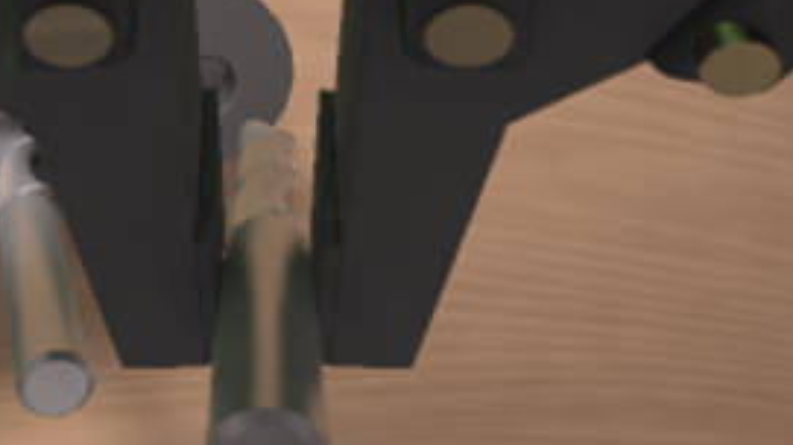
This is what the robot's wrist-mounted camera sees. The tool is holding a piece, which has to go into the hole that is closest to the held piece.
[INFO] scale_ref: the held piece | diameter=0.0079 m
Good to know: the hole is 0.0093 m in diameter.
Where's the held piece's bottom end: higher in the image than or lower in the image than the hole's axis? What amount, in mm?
1.8 mm lower

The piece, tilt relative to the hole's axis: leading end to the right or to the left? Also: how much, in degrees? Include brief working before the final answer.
Leading end at [268, 137]
50 mm back along its center line: [267, 245]
If it were straight, that would be at [391, 304]
The difference has a component of 120.4 px to the left
At about 9.84 px/mm, that's 120.4 / 9.84 = 12.2 mm
Its back end leans asin(12.2 / 50) = 14° that way, so its leading end points to the right
Answer: 14 deg right

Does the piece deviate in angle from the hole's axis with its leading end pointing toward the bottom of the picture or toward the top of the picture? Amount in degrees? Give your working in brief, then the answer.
Leading end at [268, 137]
50 mm back along its center line: [267, 245]
If it were straight, that would be at [391, 304]
The difference has a component of 63.9 px toward the top of the picture
At about 8.81 px/mm, that's 63.9 / 8.81 = 7.3 mm
Its back end leans asin(7.3 / 50) = 8° that way, so its leading end points toward the bottom of the picture
Answer: 8 deg down
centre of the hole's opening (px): [206, 87]
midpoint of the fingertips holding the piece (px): [267, 290]
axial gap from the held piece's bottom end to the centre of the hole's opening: 20.3 mm
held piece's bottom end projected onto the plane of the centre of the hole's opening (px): [235, 95]
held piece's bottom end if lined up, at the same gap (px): [236, 129]
